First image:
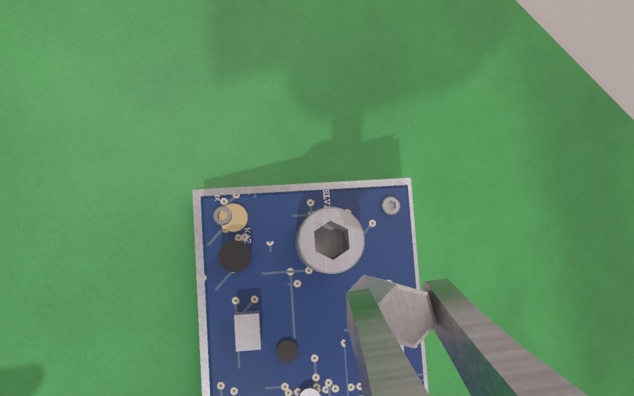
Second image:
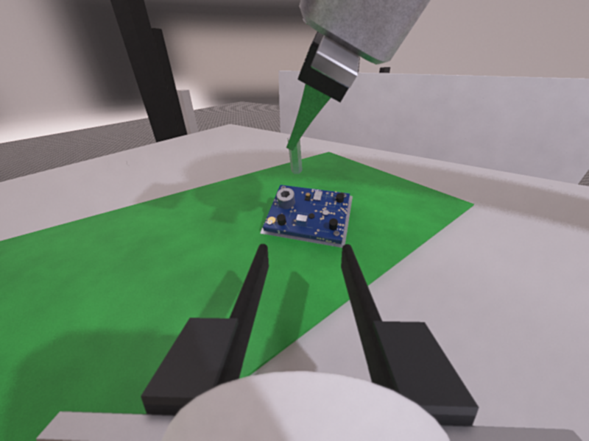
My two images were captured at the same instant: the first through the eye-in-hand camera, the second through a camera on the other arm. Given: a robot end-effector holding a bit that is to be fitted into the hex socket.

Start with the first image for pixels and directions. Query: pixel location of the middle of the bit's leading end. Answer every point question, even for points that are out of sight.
(369, 297)
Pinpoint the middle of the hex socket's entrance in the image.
(331, 240)
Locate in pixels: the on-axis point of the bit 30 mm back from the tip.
(402, 314)
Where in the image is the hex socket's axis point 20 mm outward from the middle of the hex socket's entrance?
(343, 236)
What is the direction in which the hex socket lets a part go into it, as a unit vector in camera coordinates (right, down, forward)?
[-0.09, 0.10, 0.99]
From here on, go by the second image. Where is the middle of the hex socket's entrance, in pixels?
(285, 194)
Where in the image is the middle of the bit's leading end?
(296, 171)
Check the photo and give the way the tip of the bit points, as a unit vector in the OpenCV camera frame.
[0.08, 0.57, 0.82]
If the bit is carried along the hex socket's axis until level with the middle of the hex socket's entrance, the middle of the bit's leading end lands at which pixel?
(299, 193)
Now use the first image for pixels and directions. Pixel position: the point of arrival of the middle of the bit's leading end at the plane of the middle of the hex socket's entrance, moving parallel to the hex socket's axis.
(349, 290)
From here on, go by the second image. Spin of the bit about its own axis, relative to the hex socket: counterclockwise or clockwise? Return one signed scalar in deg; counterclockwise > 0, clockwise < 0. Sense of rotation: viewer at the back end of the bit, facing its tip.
11.9
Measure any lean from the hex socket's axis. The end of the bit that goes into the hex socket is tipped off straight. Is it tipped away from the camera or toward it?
away
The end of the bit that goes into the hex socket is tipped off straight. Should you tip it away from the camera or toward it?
toward
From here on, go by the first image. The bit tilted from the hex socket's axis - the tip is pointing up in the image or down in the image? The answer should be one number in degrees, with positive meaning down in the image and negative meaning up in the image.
-1.3
